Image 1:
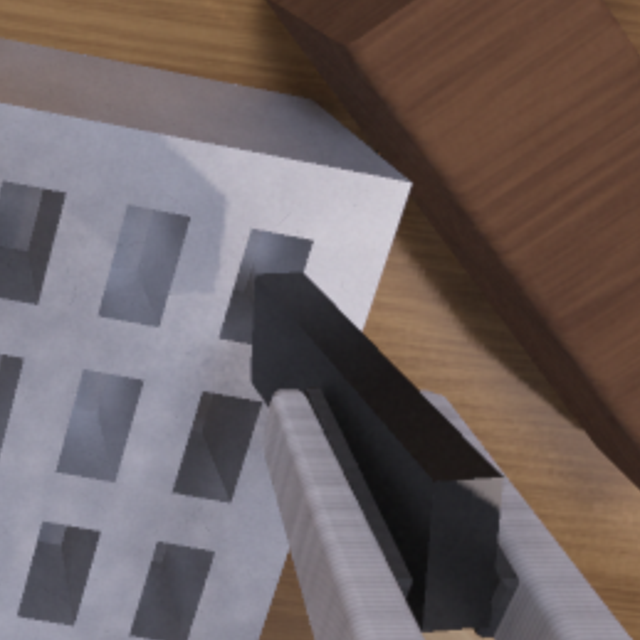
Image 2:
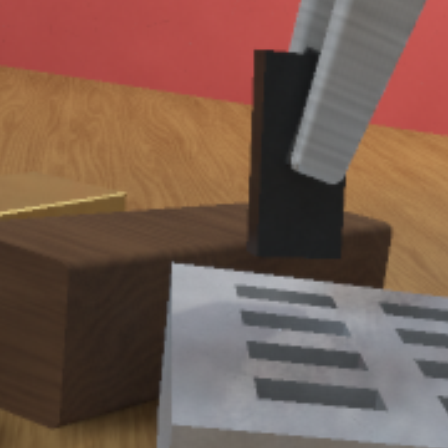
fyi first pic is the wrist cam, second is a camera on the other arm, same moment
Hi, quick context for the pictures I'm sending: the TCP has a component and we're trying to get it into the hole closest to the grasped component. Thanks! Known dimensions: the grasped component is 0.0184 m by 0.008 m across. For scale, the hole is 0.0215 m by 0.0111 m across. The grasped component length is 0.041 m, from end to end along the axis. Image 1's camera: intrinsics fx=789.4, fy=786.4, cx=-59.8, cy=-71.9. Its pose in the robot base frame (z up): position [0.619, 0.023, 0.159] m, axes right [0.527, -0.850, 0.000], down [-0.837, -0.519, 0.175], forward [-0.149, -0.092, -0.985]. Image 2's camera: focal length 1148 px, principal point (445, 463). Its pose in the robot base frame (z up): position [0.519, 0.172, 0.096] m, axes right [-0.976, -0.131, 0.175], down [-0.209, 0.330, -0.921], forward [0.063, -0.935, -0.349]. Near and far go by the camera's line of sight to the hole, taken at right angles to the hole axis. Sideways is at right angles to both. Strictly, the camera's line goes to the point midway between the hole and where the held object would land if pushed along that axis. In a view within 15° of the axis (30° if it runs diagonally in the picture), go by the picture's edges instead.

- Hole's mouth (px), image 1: (265, 290)

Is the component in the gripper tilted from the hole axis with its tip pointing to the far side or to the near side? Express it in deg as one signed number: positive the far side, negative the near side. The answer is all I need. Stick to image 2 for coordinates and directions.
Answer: -3
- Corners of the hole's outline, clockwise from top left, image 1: (251, 228), (314, 240), (279, 350), (218, 338)
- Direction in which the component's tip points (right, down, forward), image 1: [-0.08, -0.12, 0.99]
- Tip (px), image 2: (293, 255)
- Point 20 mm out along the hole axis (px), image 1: (320, 374)
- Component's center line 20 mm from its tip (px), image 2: (298, 158)

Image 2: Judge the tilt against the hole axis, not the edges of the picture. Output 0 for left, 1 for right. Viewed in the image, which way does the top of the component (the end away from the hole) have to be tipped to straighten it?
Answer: 1

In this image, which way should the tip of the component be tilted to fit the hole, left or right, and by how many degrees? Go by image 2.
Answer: Left, 5 degrees
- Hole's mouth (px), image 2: (285, 296)
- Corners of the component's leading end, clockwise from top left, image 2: (246, 250), (328, 253), (340, 259), (256, 256)
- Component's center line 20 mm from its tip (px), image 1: (350, 418)

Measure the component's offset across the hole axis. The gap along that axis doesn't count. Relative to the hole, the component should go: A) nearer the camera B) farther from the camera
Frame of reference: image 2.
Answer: B

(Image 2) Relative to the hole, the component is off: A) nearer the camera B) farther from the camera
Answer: A
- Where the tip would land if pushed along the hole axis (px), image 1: (253, 289)

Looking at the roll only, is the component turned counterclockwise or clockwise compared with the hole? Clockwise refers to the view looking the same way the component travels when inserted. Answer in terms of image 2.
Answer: Counterclockwise
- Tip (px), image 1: (276, 326)
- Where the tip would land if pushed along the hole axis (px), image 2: (288, 299)
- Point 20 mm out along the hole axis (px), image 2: (297, 204)
